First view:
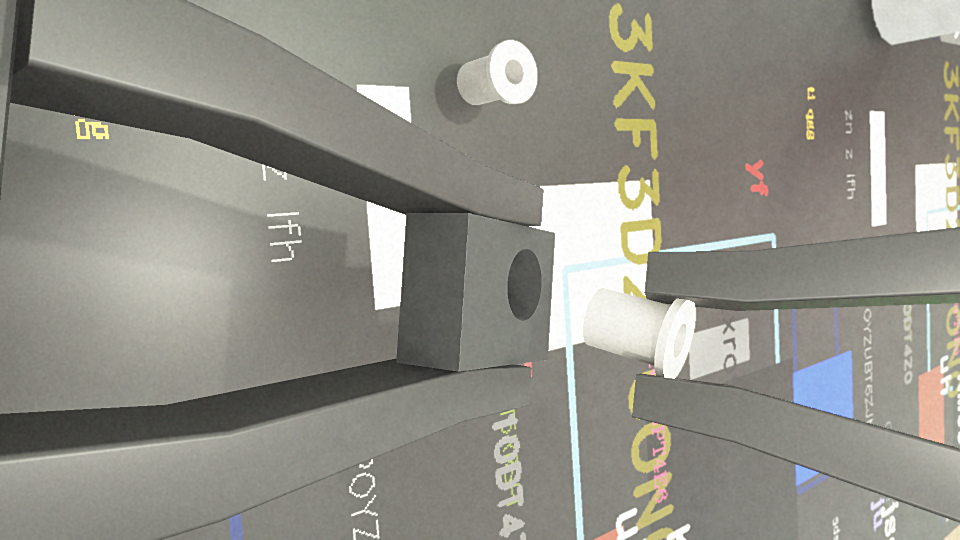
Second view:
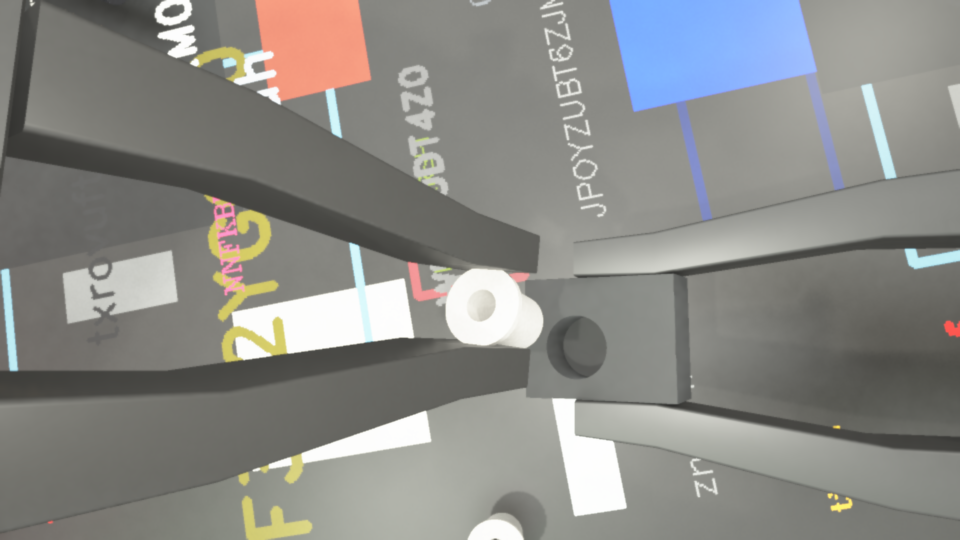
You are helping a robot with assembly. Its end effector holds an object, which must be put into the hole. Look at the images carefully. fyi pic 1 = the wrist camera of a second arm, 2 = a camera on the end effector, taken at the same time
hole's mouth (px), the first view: (525, 284)
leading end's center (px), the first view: (596, 316)
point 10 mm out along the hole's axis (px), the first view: (564, 287)
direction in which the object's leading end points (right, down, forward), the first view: [-0.82, -0.22, 0.54]
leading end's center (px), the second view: (517, 322)
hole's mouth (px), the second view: (575, 347)
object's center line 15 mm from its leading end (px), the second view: (491, 310)
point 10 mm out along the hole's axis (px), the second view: (561, 348)
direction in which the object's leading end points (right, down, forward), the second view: [0.46, 0.27, 0.85]
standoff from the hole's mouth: 13.9 mm
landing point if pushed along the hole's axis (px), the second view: (539, 323)
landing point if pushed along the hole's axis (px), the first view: (543, 312)

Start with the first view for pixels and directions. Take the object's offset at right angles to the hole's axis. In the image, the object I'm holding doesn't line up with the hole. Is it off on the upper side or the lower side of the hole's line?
lower

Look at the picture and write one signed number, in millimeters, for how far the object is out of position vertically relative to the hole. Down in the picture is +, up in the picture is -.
+6.2 mm

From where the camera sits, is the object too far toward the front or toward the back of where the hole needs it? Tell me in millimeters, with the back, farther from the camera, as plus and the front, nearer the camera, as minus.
+10.5 mm

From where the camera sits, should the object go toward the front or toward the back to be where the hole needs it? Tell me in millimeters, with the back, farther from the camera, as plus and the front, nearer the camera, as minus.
-10.5 mm

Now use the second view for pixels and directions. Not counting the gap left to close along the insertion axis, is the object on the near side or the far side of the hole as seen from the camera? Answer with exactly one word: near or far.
far

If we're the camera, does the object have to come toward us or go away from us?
toward us
